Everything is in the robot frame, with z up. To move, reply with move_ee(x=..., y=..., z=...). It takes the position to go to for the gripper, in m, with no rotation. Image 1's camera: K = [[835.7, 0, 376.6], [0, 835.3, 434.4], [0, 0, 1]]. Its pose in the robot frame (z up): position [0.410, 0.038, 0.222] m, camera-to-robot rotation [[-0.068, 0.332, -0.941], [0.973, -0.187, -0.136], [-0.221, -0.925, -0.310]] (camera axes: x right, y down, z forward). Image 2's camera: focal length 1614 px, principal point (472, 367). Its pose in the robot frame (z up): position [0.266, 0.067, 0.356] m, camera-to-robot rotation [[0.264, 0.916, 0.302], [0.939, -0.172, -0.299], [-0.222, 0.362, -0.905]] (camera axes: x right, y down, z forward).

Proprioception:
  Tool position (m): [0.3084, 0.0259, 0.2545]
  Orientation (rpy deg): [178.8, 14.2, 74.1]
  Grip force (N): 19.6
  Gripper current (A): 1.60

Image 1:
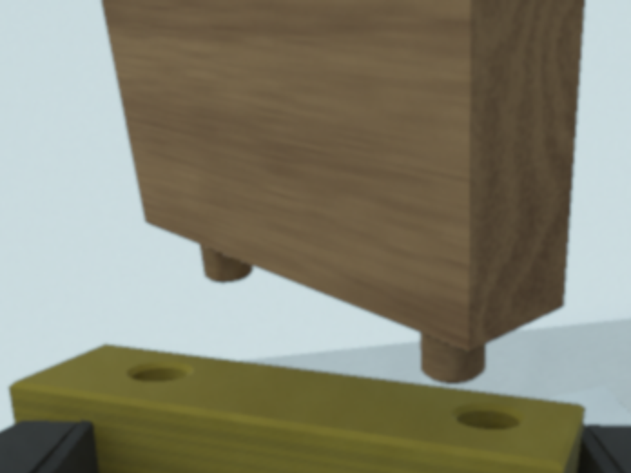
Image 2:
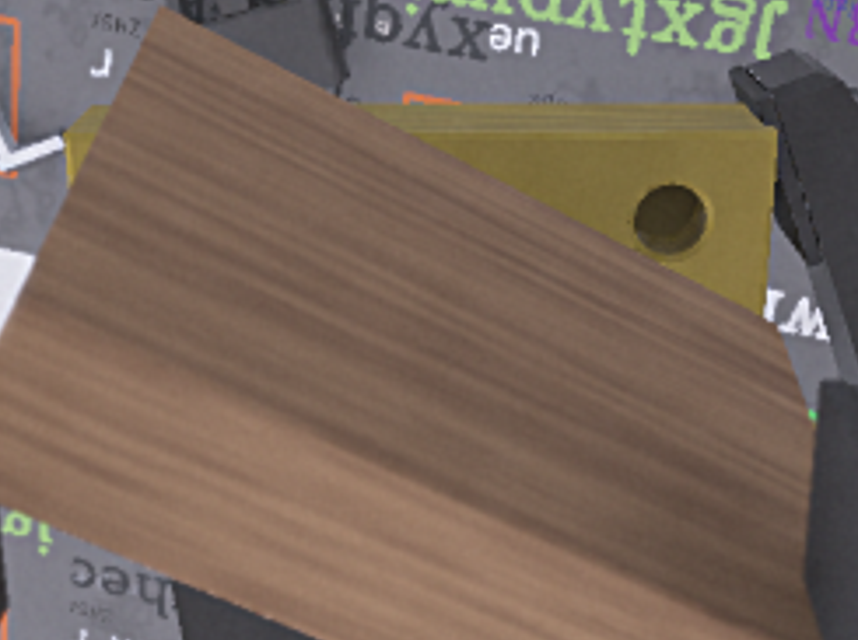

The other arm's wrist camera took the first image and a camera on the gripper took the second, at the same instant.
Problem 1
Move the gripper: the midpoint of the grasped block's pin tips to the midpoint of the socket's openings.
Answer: move_ee(x=0.3127, y=0.0226, z=0.2457)

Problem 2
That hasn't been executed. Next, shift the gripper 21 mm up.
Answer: move_ee(x=0.3084, y=0.0259, z=0.2755)
